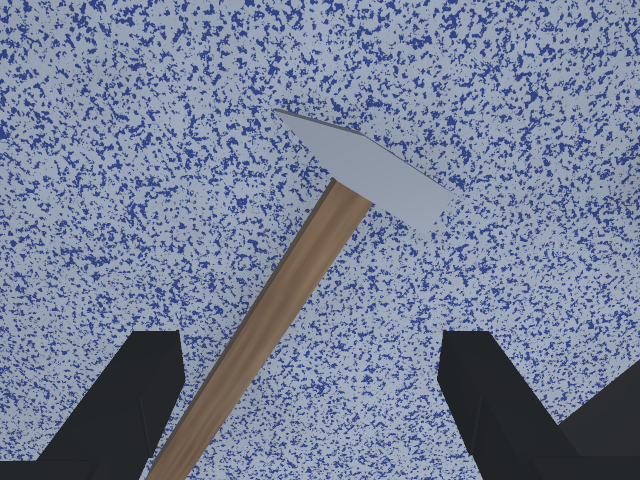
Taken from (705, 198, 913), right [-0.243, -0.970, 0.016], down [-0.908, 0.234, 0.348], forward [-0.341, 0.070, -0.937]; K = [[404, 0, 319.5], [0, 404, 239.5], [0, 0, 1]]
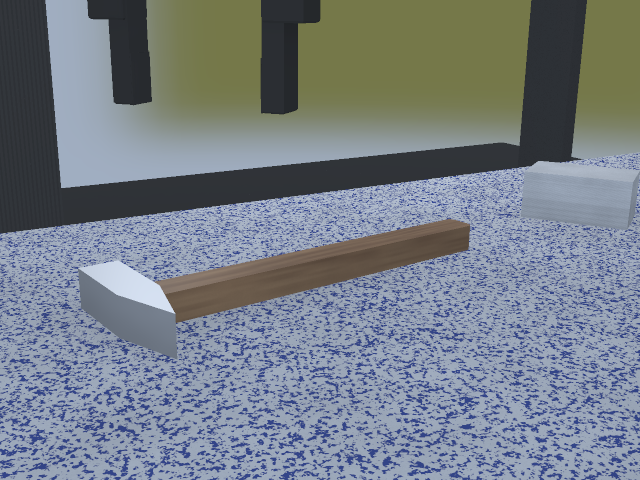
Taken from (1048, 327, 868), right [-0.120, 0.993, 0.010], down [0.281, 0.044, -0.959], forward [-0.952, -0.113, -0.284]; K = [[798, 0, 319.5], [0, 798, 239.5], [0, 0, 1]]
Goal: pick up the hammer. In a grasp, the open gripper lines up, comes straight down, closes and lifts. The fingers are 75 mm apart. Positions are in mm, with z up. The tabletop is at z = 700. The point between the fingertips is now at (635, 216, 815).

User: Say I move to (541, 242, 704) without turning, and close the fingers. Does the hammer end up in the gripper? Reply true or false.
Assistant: false
